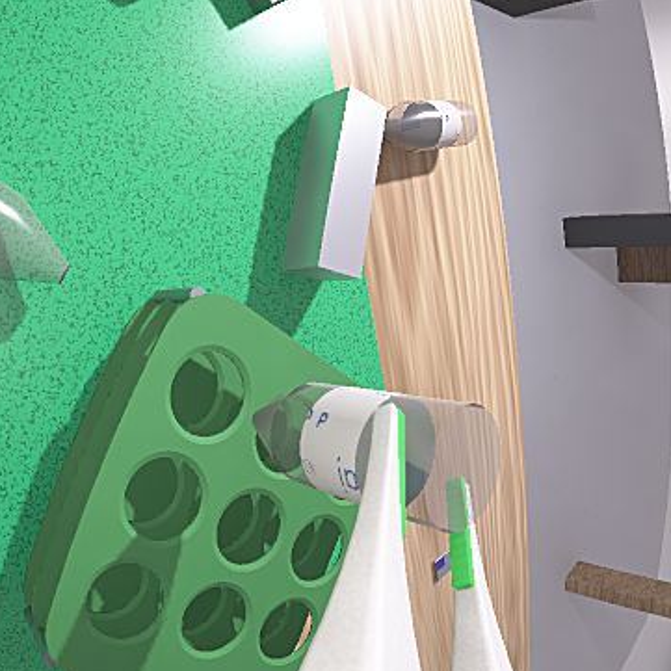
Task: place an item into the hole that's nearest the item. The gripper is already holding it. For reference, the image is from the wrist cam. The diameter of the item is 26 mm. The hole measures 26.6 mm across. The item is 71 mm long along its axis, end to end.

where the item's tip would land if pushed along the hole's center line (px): (230, 410)
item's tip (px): (261, 419)
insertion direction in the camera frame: [-0.76, -0.07, 0.64]
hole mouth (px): (210, 395)
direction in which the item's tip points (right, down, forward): [-0.75, -0.05, 0.65]

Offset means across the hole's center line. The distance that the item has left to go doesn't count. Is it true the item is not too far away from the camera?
No

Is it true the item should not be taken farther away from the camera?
Yes
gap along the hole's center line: 17.3 mm
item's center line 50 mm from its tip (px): (388, 452)
